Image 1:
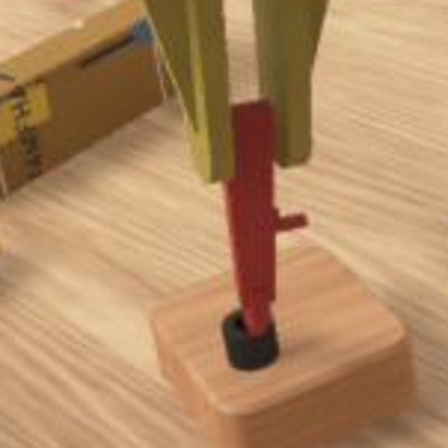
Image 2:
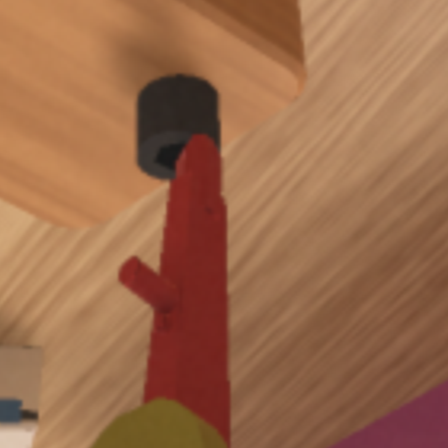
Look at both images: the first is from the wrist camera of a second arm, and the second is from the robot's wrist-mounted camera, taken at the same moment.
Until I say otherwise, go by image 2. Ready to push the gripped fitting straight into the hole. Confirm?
Not yet. Tilt the gripped fitting's back end 3.5 deg right and 3.9 deg away from the camera, pivoting on its tip. Roll it 7.0 deg counterclockwise, as seen from its back end. Move the gripped fitting 2.3 mm left and 2.8 mm away from the camera. Then slide it straight in.
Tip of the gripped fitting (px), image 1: (258, 330)
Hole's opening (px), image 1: (247, 322)
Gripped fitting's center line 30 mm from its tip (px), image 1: (246, 162)
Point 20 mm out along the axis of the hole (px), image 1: (228, 216)
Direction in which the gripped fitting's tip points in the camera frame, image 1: [0.05, 0.90, 0.44]
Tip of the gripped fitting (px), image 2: (200, 141)
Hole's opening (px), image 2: (178, 156)
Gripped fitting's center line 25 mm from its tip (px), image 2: (187, 397)
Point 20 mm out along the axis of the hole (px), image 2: (179, 361)
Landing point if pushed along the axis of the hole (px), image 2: (200, 139)
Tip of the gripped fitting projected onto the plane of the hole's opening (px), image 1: (258, 332)
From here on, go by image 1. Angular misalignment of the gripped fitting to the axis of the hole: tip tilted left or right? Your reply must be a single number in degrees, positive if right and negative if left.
-5.0
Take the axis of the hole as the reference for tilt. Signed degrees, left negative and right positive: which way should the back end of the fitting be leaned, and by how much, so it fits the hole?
-5.0°
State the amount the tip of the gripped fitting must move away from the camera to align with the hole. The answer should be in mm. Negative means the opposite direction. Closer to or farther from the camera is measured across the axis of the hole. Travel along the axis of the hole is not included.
3.2
